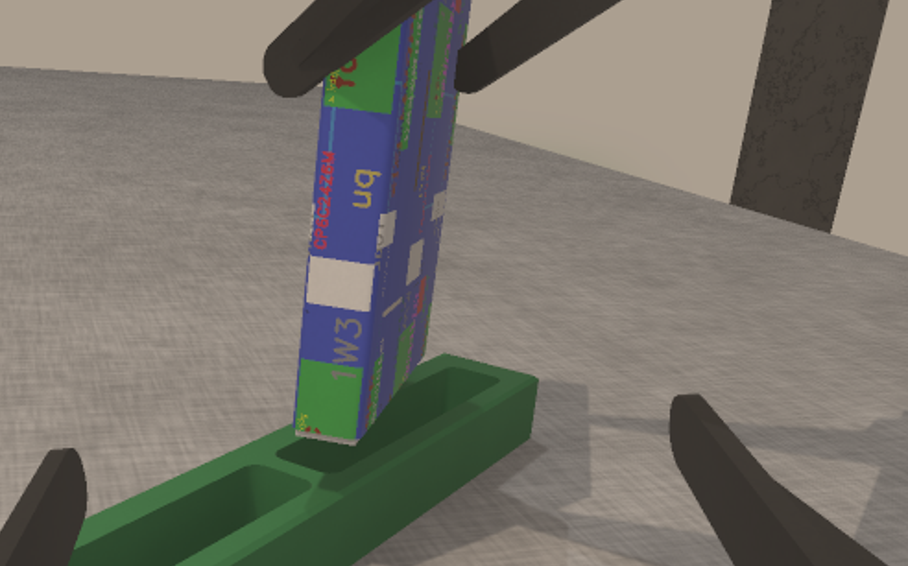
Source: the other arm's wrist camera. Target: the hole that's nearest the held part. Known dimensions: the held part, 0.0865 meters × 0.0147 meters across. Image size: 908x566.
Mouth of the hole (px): (401, 412)
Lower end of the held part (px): (368, 390)
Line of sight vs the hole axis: 69°
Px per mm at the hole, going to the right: 3.8
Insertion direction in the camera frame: [-0.08, 0.92, 0.39]
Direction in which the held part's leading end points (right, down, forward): [-0.12, 0.94, 0.32]
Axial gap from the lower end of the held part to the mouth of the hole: 10.5 mm
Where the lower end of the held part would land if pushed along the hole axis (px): (365, 429)
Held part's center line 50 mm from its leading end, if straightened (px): (383, 182)
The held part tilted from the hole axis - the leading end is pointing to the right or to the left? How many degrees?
Left, 2°
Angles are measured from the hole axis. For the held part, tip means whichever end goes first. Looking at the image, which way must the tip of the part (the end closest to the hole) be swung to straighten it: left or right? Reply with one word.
right
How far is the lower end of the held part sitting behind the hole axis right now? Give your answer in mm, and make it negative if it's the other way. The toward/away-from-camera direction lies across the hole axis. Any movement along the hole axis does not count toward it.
-14.3
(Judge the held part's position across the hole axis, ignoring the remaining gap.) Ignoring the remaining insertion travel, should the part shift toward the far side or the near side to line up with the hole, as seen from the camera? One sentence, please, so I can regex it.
It should shift toward the far side.
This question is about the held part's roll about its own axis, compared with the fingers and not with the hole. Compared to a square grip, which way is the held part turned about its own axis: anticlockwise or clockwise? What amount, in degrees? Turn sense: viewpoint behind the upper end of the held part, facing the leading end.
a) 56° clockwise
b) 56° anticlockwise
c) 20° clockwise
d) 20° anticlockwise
d
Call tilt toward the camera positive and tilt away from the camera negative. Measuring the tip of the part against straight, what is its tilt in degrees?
+4°
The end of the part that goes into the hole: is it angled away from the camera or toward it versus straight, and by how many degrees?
Toward the camera, 4°
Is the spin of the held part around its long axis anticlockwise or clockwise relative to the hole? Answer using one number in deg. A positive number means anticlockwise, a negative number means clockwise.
20
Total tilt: 5°
